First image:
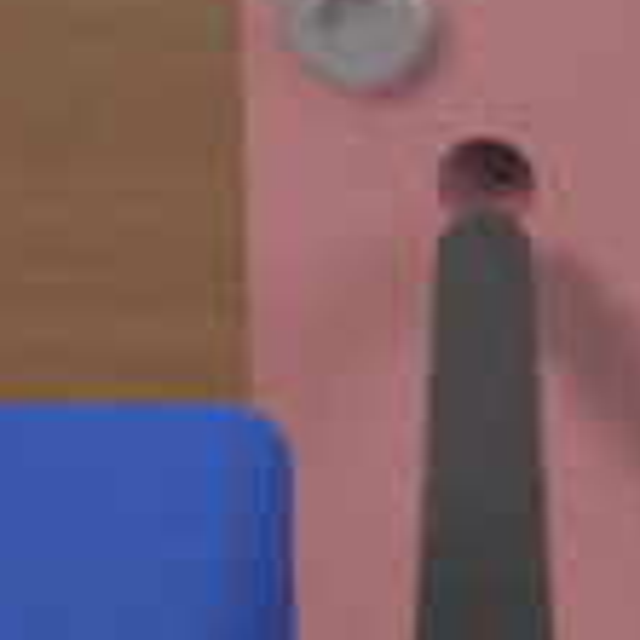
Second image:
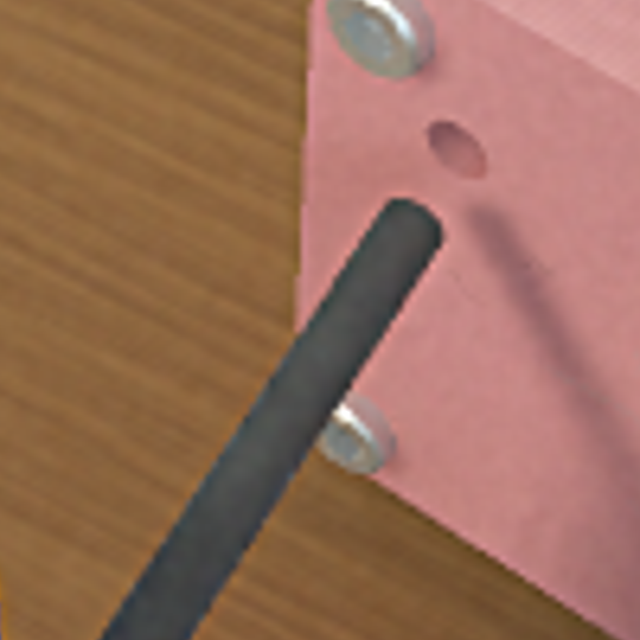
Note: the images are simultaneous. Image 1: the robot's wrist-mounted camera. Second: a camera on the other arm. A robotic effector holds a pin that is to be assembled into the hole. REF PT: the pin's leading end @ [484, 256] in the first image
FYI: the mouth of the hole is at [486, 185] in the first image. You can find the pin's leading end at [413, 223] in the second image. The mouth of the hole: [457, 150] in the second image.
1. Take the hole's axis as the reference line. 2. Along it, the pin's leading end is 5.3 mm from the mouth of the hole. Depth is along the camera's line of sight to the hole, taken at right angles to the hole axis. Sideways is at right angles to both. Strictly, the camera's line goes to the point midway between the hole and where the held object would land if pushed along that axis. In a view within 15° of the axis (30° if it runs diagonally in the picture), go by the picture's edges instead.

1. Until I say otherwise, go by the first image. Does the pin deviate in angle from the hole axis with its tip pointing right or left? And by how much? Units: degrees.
Left, 9 degrees
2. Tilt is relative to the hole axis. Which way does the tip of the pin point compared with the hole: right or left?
Left
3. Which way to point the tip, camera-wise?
Toward the camera.
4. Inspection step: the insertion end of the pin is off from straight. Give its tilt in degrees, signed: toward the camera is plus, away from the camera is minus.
-4°
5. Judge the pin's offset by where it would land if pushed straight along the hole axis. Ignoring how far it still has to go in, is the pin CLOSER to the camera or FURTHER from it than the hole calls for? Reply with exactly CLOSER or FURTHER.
FURTHER
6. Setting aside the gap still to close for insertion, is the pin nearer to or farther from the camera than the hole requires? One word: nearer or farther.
farther
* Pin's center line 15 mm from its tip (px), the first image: [484, 432]
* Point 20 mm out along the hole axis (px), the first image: [387, 398]
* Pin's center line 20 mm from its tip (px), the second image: [250, 476]
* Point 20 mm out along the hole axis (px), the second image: [245, 368]
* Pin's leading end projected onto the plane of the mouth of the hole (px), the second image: [467, 168]
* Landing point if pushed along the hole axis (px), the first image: [505, 207]
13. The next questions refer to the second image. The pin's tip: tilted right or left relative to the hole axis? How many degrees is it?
Left, 9 degrees
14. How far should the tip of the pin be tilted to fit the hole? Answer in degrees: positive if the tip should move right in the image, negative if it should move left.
+9°
